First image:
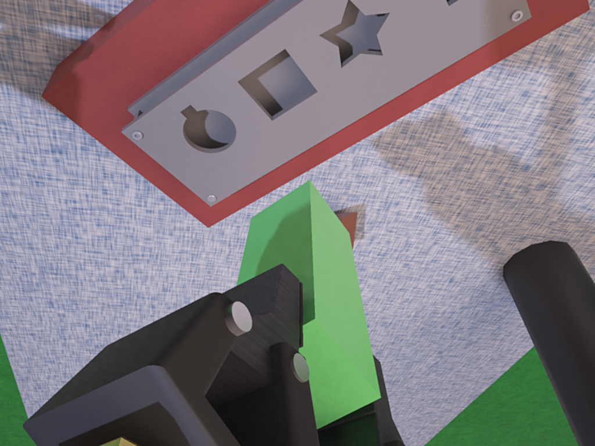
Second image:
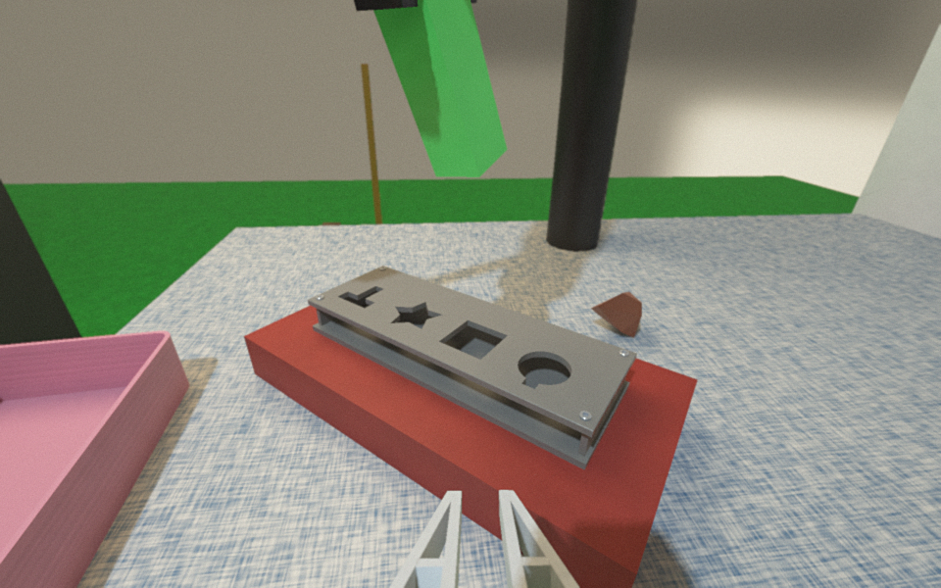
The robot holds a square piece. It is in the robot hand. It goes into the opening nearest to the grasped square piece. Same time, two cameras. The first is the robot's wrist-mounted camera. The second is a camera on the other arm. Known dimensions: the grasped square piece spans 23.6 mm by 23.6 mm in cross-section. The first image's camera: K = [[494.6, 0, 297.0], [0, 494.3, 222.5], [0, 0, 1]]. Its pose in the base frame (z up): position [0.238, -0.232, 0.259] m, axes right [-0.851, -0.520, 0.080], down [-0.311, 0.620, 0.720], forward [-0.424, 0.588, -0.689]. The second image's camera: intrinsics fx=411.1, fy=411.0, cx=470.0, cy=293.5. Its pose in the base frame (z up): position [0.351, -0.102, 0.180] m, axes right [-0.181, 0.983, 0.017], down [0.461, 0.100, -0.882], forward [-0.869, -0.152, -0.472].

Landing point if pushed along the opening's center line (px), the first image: (283, 82)
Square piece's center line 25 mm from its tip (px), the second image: (453, 105)

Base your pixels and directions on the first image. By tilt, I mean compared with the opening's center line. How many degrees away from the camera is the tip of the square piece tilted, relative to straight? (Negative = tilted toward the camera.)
21°

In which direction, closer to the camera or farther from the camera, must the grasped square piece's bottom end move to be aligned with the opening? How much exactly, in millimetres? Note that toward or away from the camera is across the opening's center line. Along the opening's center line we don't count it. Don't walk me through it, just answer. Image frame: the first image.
1.9 mm farther
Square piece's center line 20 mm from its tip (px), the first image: (300, 254)
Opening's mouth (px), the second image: (473, 338)

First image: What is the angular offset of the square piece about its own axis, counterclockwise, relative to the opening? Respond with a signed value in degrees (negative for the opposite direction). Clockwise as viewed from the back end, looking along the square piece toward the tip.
0

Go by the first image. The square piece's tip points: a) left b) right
b

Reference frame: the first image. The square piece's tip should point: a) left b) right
a
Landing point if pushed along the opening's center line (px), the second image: (468, 336)
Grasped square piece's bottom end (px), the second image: (471, 163)
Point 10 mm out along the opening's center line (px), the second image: (474, 322)
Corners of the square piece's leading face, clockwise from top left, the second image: (436, 176), (464, 151), (507, 149), (479, 177)
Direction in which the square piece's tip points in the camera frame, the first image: [0.01, -0.43, 0.90]
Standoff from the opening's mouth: 91.6 mm

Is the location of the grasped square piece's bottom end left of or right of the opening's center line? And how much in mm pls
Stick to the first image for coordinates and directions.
2.8 mm right

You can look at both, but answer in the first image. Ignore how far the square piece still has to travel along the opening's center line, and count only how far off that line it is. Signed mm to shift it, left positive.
2.8 mm
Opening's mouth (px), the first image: (278, 86)
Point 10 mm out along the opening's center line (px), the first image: (279, 98)
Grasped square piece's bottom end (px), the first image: (300, 225)
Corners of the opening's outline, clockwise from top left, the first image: (237, 81), (285, 48), (317, 91), (272, 120)

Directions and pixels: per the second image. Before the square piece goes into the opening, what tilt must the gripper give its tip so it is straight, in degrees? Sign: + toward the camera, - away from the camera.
+13°

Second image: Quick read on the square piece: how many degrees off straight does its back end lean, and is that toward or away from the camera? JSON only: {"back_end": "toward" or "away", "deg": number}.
{"back_end": "toward", "deg": 13}
